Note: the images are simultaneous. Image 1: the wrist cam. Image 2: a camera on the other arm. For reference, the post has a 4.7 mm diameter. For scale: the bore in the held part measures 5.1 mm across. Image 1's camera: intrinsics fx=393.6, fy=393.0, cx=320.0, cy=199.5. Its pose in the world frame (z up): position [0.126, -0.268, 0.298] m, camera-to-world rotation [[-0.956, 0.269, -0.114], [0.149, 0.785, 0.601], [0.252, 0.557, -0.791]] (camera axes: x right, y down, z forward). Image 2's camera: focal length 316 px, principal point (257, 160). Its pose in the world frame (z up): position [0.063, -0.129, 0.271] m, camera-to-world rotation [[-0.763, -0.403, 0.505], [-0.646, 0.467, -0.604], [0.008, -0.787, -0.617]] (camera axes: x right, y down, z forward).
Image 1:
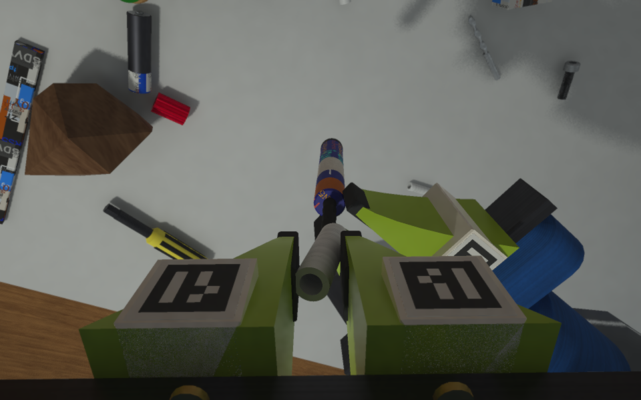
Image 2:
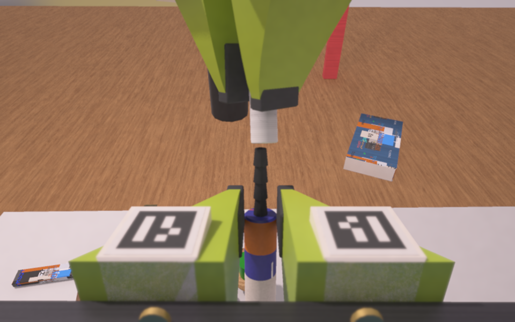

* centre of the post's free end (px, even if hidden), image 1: (328, 233)
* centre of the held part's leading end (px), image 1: (334, 236)
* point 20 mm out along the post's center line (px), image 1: (327, 270)
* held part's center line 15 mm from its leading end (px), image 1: (323, 257)
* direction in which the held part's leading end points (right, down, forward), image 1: [0.21, -0.27, 0.94]
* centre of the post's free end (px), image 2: (260, 148)
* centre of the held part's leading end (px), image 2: (264, 142)
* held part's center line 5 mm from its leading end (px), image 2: (263, 126)
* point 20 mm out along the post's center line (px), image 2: (260, 82)
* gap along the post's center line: 2 mm
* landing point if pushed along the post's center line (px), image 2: (264, 149)
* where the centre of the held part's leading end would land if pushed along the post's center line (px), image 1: (334, 233)

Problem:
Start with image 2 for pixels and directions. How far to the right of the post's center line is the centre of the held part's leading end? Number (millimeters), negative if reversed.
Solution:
+1

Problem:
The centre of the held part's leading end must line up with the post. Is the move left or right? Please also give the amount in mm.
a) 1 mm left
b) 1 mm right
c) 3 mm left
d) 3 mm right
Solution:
a

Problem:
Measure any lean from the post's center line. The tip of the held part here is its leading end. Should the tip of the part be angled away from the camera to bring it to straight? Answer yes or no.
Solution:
yes

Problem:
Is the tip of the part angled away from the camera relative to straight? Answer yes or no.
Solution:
no

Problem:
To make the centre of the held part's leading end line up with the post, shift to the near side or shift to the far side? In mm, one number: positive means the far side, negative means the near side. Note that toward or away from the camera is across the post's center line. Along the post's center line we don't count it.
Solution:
+1
